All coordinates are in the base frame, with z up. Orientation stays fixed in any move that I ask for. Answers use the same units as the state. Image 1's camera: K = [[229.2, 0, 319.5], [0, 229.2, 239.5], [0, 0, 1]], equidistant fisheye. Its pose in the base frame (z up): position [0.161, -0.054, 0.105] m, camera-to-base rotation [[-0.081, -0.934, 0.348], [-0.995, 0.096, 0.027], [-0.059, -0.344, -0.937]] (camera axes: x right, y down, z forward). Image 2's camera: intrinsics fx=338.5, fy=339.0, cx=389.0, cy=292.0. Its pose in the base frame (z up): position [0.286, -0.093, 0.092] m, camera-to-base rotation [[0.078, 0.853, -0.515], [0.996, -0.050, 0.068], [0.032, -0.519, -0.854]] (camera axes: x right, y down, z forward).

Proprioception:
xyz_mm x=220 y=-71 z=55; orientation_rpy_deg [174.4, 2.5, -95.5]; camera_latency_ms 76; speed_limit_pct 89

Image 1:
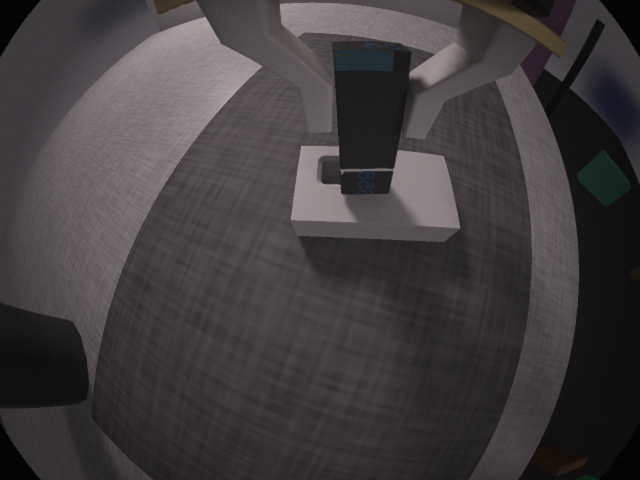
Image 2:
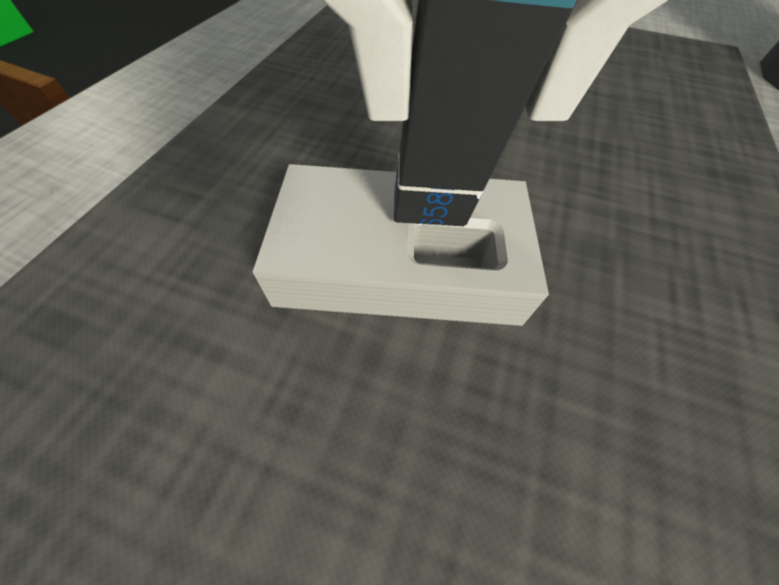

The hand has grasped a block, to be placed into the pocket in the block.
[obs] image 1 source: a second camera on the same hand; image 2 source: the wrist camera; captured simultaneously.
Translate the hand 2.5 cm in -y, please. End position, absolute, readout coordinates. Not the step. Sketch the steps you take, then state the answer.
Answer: Now at x=220 y=-71 z=55
Move by x=0 y=-25 z=0
x: 220 + 0 = 220
y: -71 - 25 = -96
z: 55 + 0 = 55
Final answer: x=220 y=-96 z=55
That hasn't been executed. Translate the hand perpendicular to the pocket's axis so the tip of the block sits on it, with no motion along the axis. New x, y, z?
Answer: x=231 y=-65 z=55
